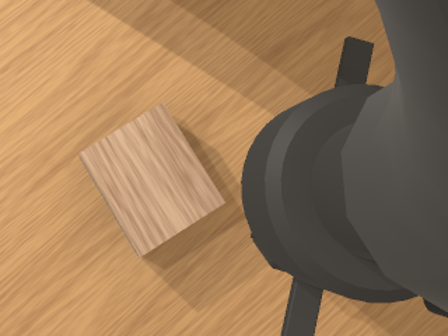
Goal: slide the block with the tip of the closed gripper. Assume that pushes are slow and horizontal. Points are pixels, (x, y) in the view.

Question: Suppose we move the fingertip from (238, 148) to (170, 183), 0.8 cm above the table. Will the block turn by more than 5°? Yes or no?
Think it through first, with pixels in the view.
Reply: In the view, it goes mostly left.
The center of mass is at (148, 179).
The push's line passes below the center of mass.
Pushing left, below the center of mass, turns it clockwise.
Answer: Yes
